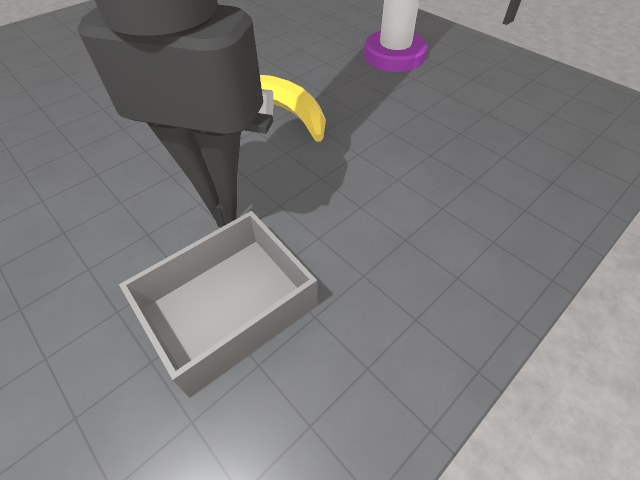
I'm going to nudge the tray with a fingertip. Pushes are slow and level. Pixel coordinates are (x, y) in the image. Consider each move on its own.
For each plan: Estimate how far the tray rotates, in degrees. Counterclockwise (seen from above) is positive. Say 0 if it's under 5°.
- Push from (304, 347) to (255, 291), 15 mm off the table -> 21
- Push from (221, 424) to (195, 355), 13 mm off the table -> -18
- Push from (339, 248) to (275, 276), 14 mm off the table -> 0
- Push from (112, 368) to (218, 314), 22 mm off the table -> 19
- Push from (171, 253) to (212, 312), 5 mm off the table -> 15
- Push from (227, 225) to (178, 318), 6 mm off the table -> 22
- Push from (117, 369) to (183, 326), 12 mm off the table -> 0
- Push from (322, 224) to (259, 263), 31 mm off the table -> 0
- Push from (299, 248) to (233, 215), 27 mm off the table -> 13
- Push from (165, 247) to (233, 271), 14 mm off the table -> -27
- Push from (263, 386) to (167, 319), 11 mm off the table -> -45
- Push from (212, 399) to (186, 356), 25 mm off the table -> -15
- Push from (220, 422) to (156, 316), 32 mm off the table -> -36
